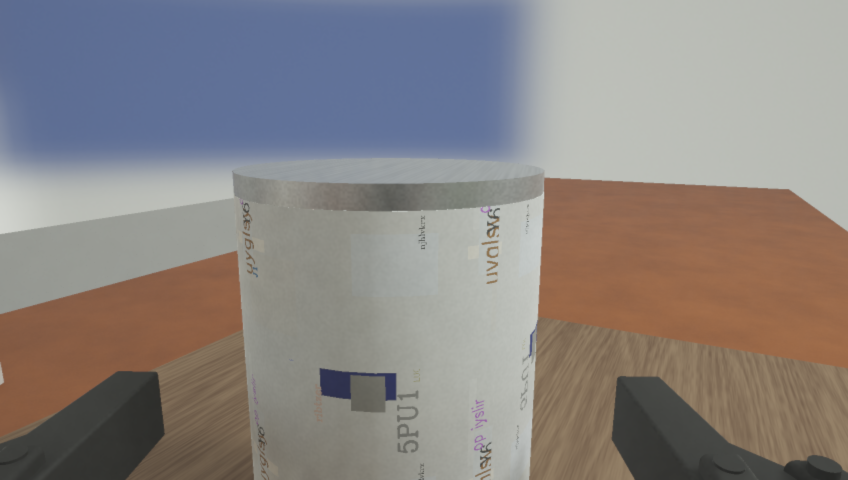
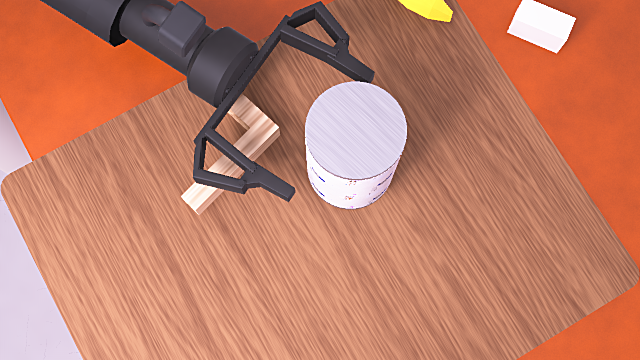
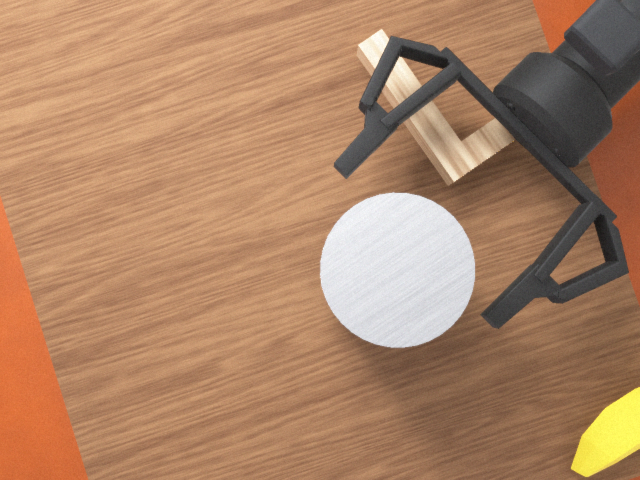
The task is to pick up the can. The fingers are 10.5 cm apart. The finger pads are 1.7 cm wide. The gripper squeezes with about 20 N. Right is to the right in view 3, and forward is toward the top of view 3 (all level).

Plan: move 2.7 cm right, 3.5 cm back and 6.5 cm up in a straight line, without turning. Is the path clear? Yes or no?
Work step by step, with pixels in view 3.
Path of the gripper's tip: (414, 246) to (490, 315)
Height above the table: 5.6 cm to 12.2 cm
After 3.6 cm, a finger hits the can at (371, 202).
Answer: No
